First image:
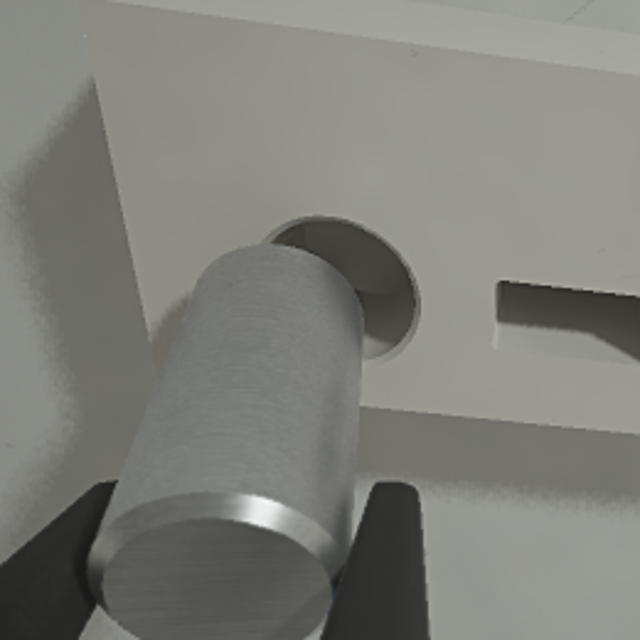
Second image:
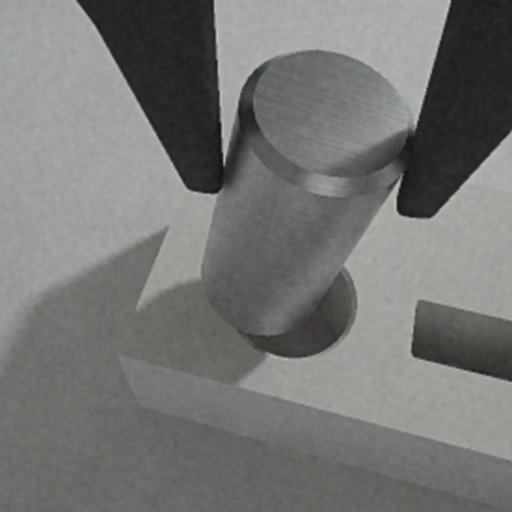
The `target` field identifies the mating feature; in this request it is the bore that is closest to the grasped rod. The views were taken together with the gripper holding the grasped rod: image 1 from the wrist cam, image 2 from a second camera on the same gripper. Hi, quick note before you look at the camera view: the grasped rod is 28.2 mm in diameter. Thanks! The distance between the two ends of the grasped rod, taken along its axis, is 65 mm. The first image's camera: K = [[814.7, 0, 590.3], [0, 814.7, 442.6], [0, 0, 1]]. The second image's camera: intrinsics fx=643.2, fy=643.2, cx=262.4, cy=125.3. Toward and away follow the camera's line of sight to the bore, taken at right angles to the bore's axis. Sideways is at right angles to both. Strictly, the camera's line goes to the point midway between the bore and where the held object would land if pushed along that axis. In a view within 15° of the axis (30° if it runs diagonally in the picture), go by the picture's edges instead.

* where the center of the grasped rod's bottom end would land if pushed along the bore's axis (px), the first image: [292, 295]
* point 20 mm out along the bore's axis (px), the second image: [296, 255]
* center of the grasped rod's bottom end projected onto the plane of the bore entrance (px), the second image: [260, 291]
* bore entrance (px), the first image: [335, 297]
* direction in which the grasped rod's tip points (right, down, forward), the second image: [-0.17, 0.58, 0.79]
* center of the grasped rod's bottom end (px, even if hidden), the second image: [260, 277]
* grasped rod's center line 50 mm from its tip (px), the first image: [239, 508]
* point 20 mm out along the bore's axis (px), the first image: [306, 352]
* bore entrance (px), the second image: [292, 297]
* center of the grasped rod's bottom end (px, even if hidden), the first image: [281, 314]
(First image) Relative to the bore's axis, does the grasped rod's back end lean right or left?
right
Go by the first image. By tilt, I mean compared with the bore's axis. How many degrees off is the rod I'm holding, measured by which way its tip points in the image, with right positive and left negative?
-10°
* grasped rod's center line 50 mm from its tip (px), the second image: [309, 161]
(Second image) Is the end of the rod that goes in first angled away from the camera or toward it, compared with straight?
away
